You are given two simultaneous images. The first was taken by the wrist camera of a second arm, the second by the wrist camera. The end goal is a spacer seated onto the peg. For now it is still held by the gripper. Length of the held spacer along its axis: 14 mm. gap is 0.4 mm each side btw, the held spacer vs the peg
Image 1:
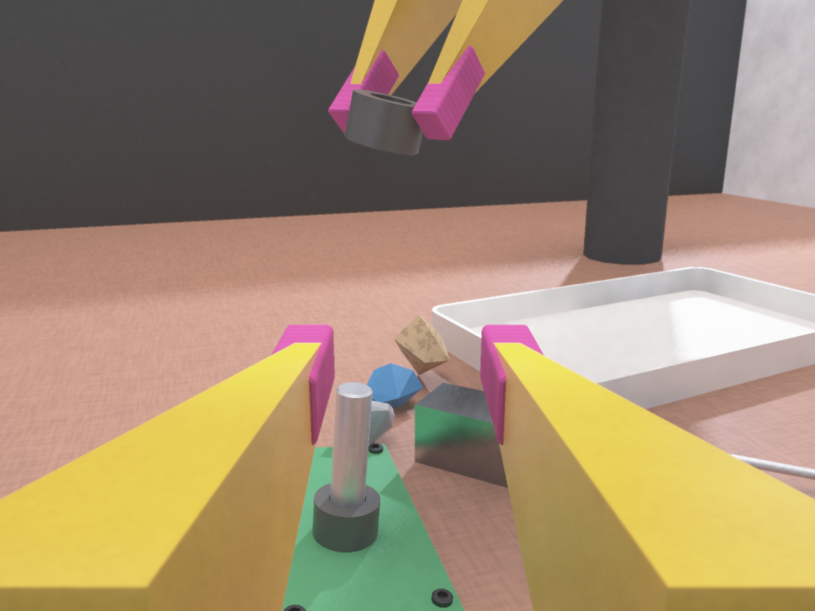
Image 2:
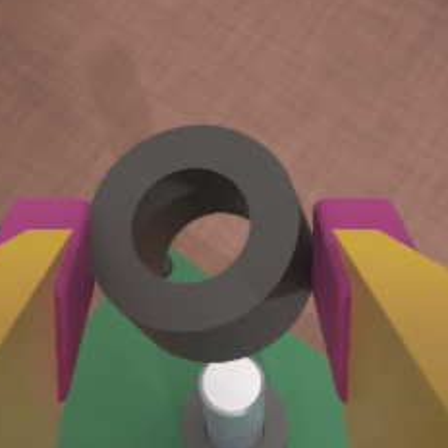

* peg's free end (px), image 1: (354, 388)
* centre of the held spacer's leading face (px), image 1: (381, 144)
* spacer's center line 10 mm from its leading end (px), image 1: (388, 110)
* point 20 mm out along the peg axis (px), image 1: (358, 330)
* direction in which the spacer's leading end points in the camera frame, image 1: [-0.23, 0.90, 0.37]
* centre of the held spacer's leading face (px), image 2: (217, 265)
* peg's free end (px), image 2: (232, 382)
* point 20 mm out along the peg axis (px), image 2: (230, 354)
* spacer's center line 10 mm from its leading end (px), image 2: (197, 235)
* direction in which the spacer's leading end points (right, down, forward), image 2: [0.22, 0.39, 0.89]
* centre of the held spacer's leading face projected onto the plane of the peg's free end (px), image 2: (229, 407)
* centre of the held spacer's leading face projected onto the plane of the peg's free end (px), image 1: (364, 385)
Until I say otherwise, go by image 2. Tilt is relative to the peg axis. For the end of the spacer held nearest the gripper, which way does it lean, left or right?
left
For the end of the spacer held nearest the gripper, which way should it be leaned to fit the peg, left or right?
right
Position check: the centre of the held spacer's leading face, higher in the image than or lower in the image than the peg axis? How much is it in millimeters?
4.4 mm lower
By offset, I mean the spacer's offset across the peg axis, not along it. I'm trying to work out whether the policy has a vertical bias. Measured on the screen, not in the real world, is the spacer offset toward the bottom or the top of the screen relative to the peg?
Bottom
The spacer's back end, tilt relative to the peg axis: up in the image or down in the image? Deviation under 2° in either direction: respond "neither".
neither
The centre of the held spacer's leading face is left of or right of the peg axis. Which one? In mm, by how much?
0.5 mm left
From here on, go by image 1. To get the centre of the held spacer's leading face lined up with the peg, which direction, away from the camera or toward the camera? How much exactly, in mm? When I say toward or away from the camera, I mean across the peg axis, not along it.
3.0 mm toward
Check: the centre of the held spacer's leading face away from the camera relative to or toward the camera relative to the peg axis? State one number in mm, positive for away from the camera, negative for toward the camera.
+3.0
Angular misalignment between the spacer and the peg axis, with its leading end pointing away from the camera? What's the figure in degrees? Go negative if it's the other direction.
+7
